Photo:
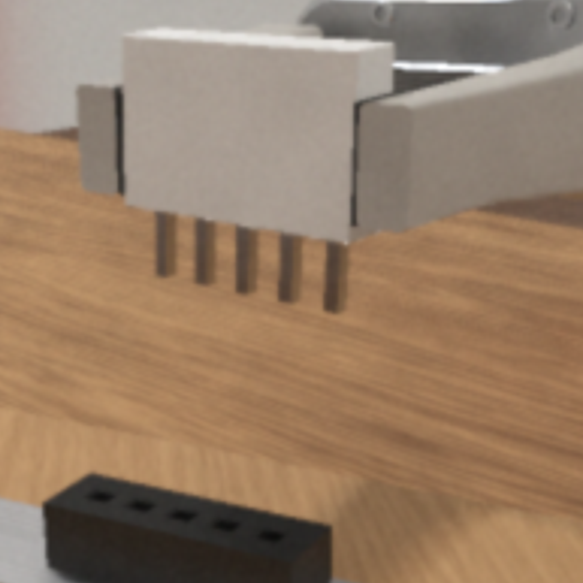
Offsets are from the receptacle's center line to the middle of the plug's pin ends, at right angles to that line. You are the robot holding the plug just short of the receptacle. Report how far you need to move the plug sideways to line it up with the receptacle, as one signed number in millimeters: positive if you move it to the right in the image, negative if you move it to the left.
-10 mm
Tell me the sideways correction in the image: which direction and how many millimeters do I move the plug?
Left, 10 mm
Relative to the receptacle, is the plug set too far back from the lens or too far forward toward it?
Too far back from the lens, 2 mm.
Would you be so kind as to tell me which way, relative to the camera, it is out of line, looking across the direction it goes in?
Away from the camera
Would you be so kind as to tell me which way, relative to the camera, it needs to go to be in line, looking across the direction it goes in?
Toward the camera
